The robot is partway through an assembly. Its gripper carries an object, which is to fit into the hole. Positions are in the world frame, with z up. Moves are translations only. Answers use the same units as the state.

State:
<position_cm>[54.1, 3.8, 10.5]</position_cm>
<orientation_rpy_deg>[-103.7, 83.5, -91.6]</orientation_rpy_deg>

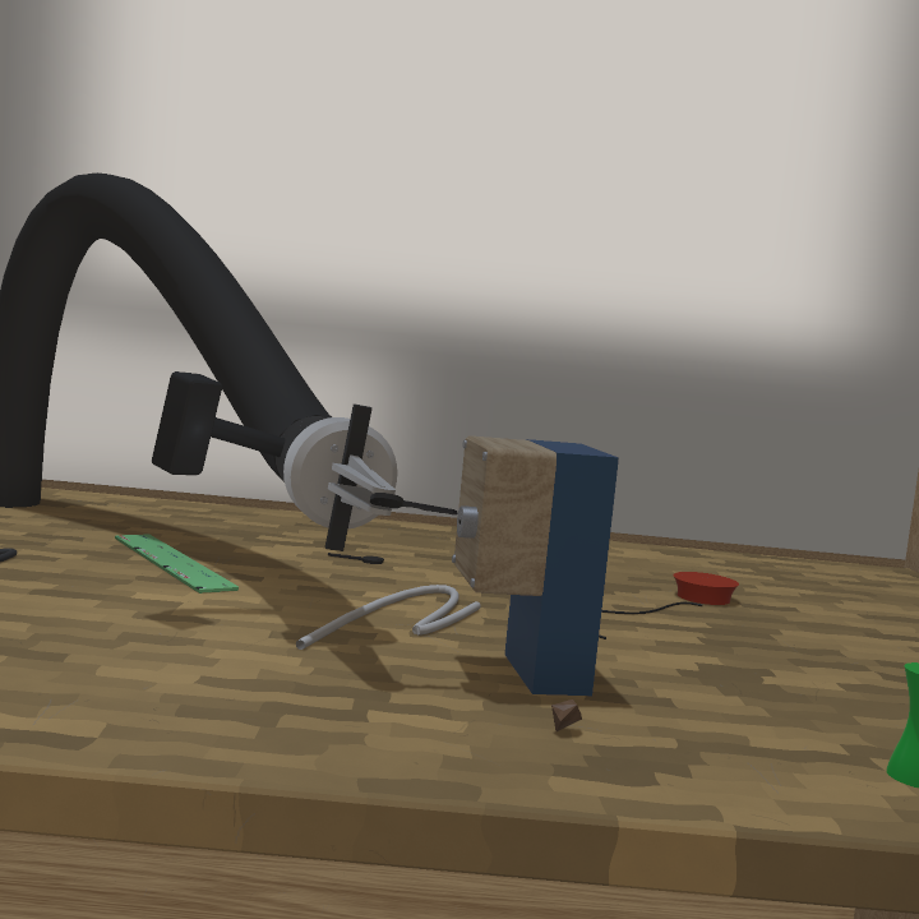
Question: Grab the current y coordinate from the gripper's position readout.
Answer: 3.8
